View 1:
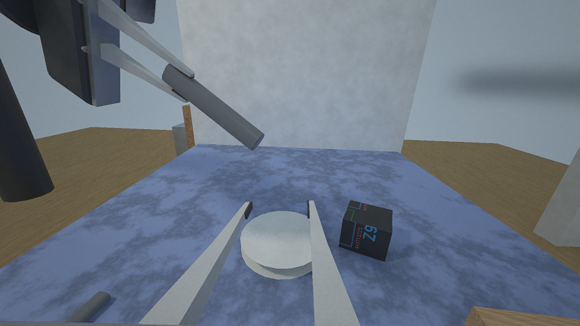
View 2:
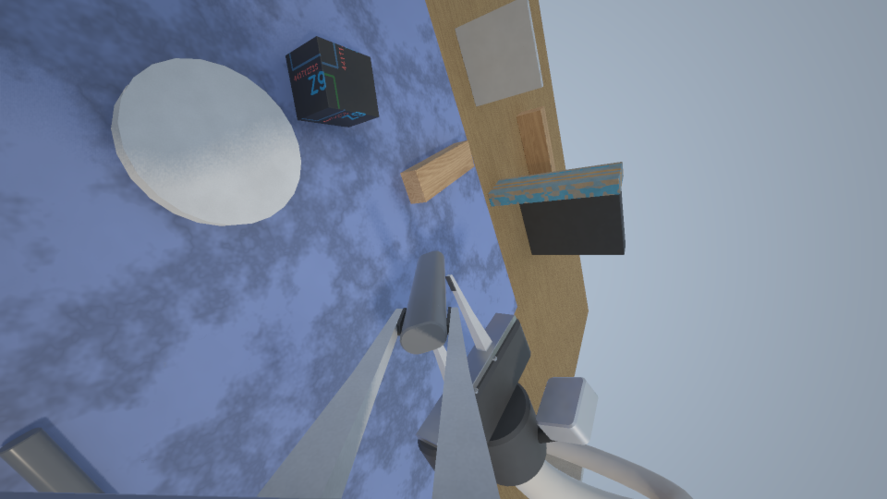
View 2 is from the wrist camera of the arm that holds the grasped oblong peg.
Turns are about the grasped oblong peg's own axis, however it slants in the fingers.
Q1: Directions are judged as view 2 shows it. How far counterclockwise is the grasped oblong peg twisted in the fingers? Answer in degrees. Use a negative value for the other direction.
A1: +16
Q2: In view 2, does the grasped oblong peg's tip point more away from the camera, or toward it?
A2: Away
